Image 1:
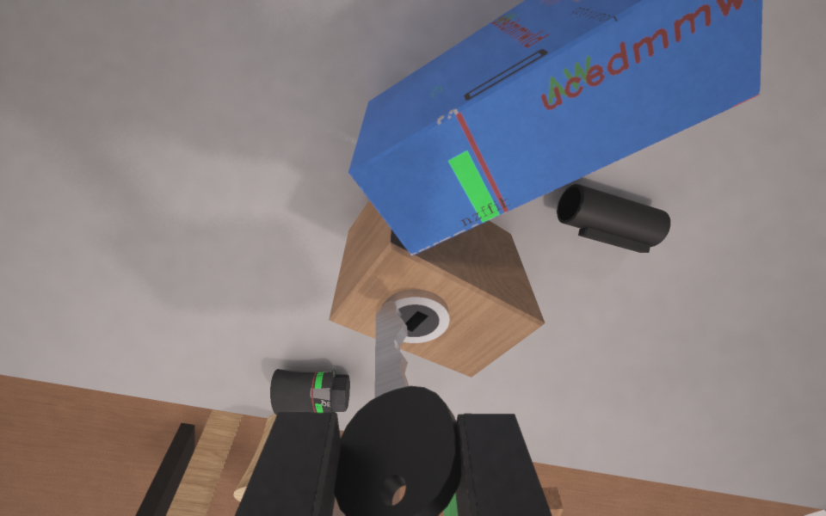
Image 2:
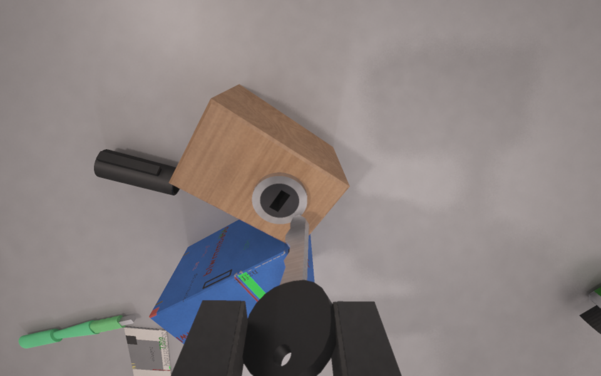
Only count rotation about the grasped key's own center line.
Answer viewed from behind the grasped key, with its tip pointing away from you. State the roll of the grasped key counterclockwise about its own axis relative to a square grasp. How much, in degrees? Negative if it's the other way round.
+27

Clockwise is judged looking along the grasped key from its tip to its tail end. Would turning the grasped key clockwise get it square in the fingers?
No
